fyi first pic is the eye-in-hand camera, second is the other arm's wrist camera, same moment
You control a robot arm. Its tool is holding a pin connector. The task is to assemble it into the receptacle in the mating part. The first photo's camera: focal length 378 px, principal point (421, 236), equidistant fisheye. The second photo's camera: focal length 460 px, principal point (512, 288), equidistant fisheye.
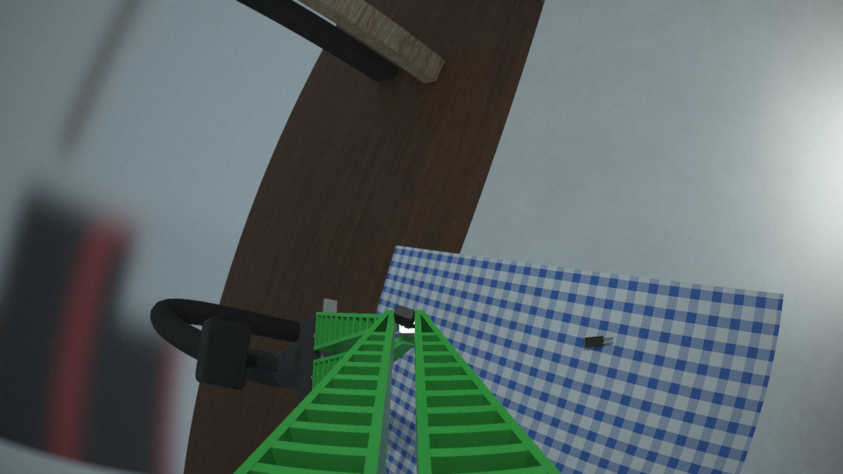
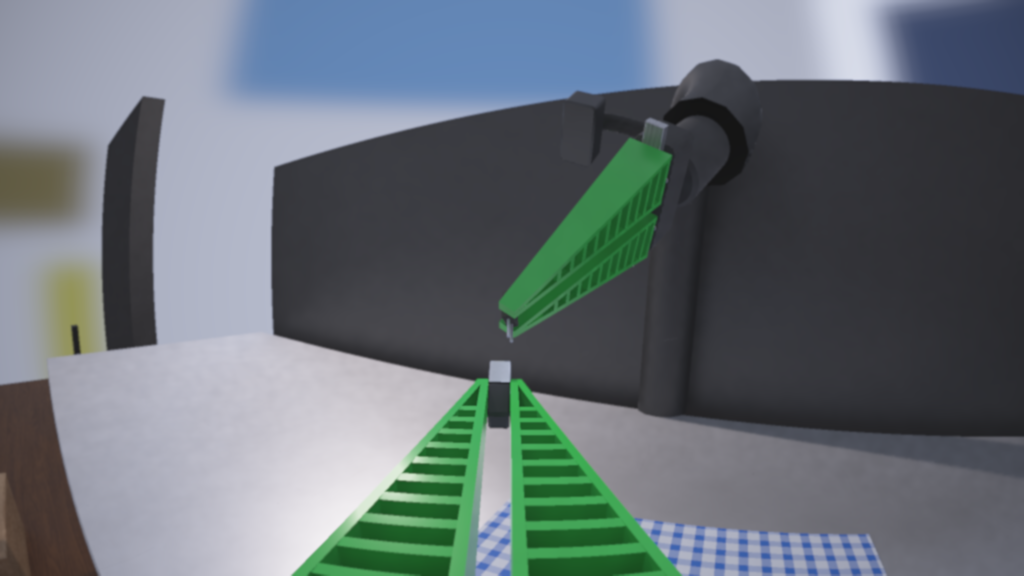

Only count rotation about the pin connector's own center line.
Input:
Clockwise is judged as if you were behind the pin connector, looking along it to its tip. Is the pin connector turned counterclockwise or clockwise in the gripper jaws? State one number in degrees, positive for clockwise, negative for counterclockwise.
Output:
+20
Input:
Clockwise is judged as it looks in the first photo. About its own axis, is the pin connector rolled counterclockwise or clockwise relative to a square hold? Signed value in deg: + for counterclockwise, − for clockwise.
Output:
-20
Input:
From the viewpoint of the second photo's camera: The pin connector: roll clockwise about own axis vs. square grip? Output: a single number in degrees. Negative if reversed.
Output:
-20
